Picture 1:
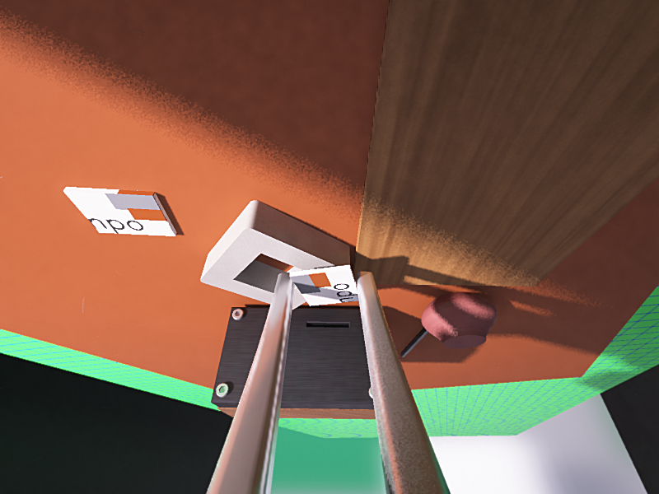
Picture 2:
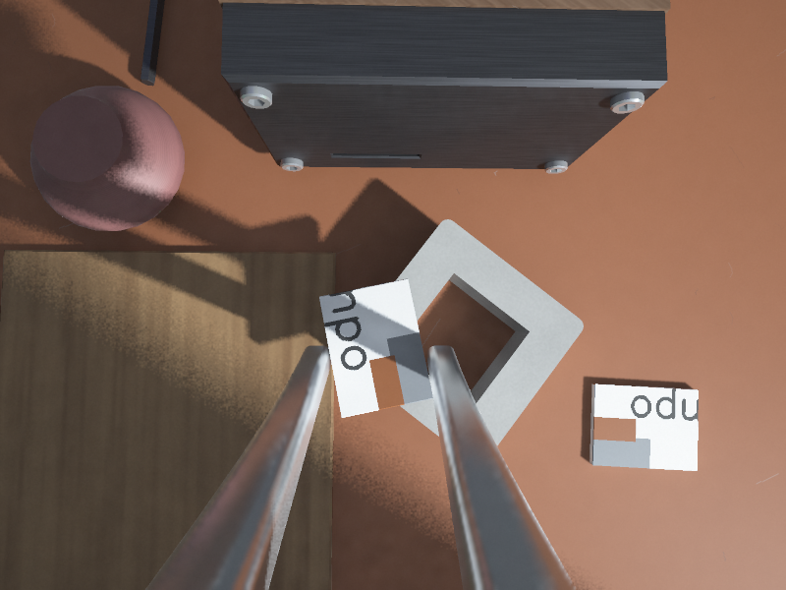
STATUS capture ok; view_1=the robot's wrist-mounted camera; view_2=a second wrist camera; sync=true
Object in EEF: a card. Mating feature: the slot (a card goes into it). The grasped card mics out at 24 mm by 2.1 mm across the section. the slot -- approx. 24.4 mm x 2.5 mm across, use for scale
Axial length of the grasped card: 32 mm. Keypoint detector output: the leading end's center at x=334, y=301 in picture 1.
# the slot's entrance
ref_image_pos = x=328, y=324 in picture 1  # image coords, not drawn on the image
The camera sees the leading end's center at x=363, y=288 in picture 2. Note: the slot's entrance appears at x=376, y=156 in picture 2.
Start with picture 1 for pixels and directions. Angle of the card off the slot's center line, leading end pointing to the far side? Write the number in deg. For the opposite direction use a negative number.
4.7
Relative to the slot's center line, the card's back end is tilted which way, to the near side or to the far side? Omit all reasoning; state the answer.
Near side
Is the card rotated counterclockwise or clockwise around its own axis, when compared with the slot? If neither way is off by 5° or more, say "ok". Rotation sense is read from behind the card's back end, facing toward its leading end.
ok
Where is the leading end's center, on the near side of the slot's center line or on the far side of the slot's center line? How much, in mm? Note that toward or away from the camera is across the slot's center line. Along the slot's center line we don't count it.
Near side, 3 mm
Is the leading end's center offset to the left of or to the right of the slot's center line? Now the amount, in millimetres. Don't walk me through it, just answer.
Right, 3 mm
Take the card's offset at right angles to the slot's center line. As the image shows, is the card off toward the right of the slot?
Yes
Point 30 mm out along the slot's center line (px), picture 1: x=328, y=301
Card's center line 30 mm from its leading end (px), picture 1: x=320, y=273
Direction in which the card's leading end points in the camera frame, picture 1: [0.20, 0.52, 0.83]
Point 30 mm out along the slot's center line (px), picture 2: x=375, y=262
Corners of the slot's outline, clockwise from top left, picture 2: x=332, y=154, x=419, y=155, x=419, y=158, x=332, y=157
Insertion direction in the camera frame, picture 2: [0.00, -1.00, 0.07]
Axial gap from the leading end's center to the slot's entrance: 37 mm
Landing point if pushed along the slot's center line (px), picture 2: x=364, y=151
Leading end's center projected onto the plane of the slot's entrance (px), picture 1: x=333, y=330
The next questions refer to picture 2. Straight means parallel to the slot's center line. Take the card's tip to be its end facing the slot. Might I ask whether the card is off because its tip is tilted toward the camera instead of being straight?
No
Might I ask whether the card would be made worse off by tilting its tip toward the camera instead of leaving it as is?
No
